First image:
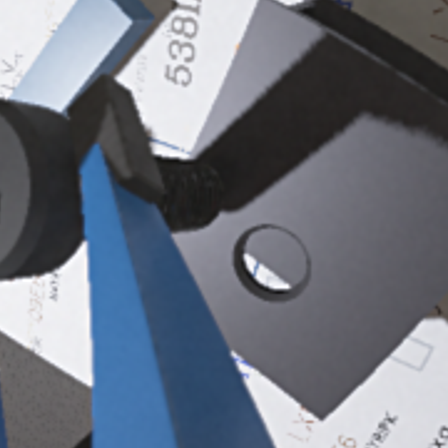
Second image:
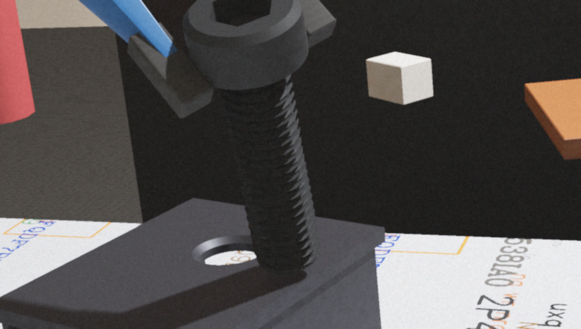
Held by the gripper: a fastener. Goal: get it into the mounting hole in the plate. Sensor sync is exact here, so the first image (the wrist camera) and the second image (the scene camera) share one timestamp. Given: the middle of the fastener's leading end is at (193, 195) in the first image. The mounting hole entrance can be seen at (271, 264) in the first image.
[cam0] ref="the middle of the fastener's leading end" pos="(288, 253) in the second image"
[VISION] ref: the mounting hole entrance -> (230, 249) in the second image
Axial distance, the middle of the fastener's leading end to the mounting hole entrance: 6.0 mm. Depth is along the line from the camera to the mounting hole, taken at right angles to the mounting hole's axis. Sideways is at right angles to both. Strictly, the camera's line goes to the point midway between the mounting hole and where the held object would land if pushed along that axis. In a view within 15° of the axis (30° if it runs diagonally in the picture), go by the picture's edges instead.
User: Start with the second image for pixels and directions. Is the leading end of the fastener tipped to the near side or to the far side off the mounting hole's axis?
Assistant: Far side
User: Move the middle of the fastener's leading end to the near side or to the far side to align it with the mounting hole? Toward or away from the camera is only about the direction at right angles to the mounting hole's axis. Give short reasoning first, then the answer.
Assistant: The second image: leading end at (288, 253), mounting hole at (230, 249)
The first image: leading end at (193, 195), mounting hole at (271, 264)
Let g be the gap along the axis, d the offset away from the second image's camera, and s the offset to the right in the second image
s ≈ 17.6 mm
In the second image it looks -3.2 mm out along the axis: 0.93 g + 0.37 d - 0.01 s = -3.2
In the first image it looks -28.8 mm across the axis (right is positive): 0.67 d - 0.74 s = -28.8
Solving: g = 6.1 mm, d = -23.5 mm
So: Far side
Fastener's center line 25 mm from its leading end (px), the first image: (150, 194)
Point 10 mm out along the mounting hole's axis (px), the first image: (258, 280)
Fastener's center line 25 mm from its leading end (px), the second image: (275, 188)
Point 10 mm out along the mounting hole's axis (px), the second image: (226, 220)
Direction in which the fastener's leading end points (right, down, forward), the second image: [0.14, 0.78, 0.61]
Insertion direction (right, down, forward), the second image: [0.10, 0.95, 0.30]
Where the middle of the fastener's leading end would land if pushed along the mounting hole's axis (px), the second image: (290, 271)
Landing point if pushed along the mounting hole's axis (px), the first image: (202, 188)
